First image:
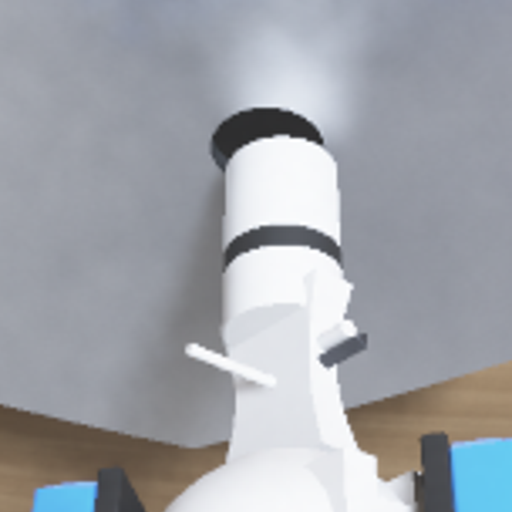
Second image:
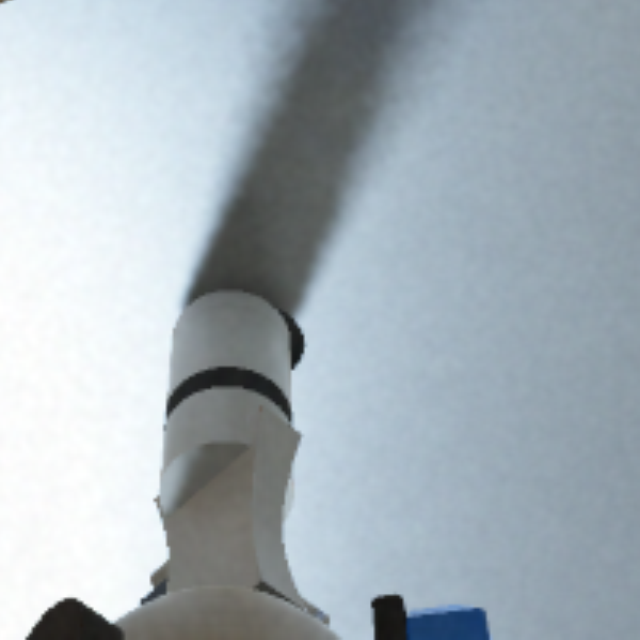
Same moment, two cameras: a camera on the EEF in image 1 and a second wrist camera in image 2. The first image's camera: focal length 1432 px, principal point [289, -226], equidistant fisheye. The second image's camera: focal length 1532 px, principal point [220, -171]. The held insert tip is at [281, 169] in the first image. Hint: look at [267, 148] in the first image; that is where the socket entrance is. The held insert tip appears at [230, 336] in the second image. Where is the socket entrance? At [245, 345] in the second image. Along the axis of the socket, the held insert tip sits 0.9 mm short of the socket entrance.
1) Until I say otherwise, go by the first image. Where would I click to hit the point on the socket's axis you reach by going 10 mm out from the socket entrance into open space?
[265, 222]

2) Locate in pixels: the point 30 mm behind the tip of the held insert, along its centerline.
[286, 441]

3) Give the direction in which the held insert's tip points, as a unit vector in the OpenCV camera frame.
[-0.02, -0.60, 0.80]

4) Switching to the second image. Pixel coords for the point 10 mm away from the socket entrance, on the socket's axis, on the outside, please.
[246, 434]

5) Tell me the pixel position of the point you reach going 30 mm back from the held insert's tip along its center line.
[223, 608]

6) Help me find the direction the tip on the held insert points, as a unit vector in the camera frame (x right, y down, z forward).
[0.03, -0.36, 0.93]

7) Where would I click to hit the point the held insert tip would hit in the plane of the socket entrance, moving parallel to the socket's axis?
[230, 329]

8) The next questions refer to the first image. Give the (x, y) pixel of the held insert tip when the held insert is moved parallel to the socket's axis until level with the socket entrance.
[281, 163]

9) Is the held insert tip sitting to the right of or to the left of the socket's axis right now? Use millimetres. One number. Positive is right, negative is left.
+1.4

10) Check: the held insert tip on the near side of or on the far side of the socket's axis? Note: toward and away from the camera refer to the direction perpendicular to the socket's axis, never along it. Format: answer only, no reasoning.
Far side

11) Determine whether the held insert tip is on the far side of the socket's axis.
Yes

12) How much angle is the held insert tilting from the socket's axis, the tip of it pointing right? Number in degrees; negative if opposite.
-1

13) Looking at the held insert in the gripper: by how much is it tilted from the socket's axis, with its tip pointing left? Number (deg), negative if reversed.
+1

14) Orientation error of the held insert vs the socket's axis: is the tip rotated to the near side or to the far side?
Near side
